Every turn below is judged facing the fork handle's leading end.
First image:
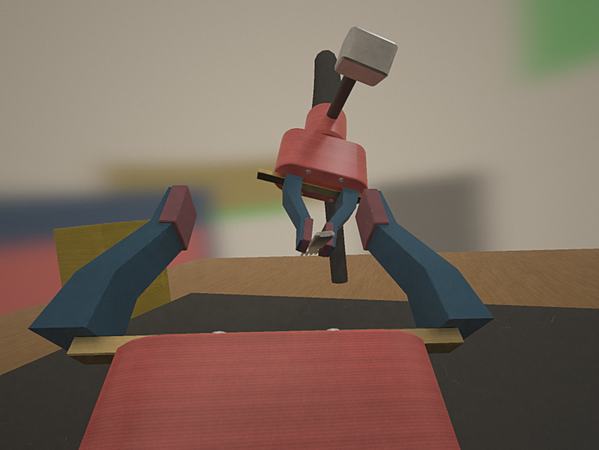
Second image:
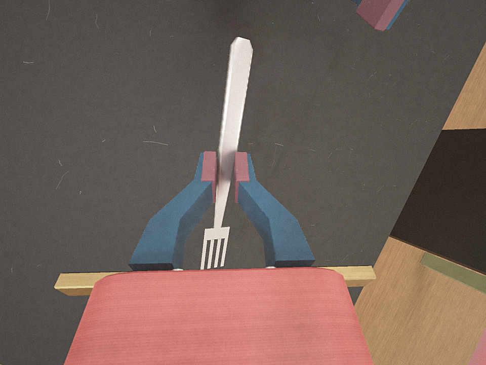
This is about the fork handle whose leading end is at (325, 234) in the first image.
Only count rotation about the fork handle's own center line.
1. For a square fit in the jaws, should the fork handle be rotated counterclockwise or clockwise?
clockwise
